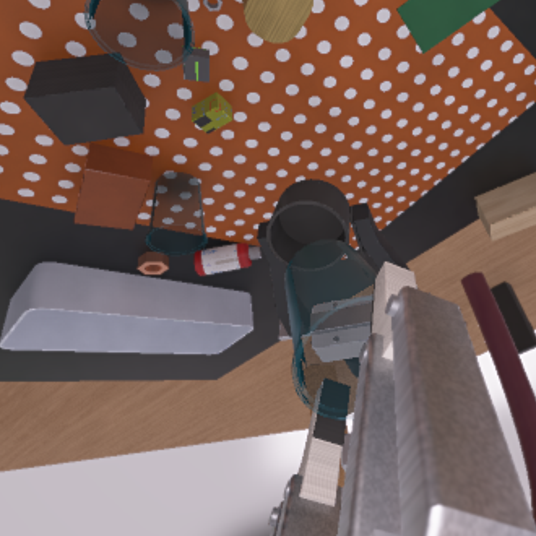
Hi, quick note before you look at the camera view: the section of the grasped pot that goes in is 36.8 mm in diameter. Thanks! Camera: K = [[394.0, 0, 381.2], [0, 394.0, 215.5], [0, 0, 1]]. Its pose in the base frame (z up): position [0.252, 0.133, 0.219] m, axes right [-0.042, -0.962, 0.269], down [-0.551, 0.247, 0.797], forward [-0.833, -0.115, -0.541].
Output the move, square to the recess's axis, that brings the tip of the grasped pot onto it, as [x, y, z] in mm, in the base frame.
[1.7, 11.5, -3.3]

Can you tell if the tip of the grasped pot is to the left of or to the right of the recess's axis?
Right

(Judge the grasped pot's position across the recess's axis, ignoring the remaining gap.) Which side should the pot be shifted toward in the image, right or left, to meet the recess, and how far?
Left, 11.9 mm

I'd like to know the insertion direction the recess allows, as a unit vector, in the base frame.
[-0.48, -0.18, -0.86]

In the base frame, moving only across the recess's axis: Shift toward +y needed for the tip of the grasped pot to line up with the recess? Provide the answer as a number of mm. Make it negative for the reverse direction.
11.5

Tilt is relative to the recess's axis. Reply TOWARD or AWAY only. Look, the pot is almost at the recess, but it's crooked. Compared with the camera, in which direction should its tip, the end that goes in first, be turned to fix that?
TOWARD

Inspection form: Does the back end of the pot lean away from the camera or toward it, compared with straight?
The back end leans 12.6° toward the camera.

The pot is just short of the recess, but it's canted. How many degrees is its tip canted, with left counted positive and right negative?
+14.7°

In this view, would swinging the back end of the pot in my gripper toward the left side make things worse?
No

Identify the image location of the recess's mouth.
(308, 237)

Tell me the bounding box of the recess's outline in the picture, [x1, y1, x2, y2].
[270, 204, 345, 268]

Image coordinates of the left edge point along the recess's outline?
(270, 231)

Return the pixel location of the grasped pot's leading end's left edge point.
(285, 274)

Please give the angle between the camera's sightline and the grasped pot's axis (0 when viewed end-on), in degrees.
28.9°

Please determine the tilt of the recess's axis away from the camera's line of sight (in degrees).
31.5°

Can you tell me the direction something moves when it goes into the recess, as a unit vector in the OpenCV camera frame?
[-0.04, -0.46, 0.89]

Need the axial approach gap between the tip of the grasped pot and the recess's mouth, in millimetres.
33.6 mm

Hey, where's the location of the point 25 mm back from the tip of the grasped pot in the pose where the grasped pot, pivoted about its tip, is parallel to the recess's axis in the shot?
(320, 314)

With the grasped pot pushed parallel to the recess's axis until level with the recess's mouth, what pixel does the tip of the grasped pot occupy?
(330, 239)

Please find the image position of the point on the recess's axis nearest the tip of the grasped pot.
(299, 275)

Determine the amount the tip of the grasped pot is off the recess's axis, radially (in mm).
12.1 mm
